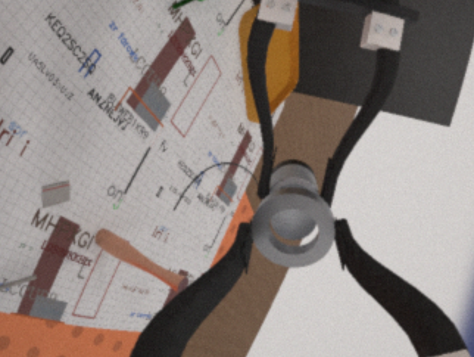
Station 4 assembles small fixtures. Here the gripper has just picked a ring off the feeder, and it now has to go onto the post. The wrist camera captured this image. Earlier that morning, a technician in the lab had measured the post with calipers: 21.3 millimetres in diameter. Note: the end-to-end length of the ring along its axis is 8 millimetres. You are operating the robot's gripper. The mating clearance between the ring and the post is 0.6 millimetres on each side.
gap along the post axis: 2.3 mm
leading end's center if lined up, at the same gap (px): [294, 222]
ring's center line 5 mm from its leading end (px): [293, 229]
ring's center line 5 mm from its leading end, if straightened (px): [294, 229]
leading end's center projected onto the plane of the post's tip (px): [294, 222]
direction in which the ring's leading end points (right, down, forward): [0.12, -0.16, 0.98]
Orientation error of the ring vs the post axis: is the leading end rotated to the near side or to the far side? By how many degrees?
1 degree to the far side
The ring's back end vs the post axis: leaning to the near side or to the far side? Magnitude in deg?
1 degree to the near side
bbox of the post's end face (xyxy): [270, 198, 317, 240]
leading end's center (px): [294, 224]
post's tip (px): [293, 220]
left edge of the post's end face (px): [270, 220]
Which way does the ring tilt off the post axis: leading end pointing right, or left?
right
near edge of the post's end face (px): [293, 198]
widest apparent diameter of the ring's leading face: 80 px
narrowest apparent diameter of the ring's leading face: 70 px
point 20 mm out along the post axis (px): [294, 241]
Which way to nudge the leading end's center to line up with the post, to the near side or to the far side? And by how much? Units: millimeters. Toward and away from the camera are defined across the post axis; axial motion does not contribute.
1.1 mm to the near side
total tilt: 7 degrees
